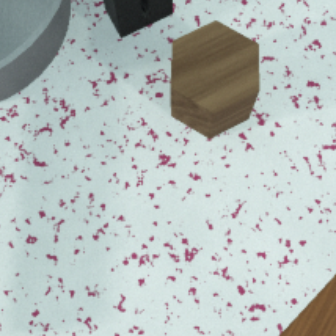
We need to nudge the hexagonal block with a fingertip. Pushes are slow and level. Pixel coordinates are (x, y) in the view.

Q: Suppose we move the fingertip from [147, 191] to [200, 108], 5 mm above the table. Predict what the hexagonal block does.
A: It slides along with almost no turn.

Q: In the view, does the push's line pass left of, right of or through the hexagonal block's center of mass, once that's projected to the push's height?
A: Through it

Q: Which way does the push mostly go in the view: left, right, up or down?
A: up
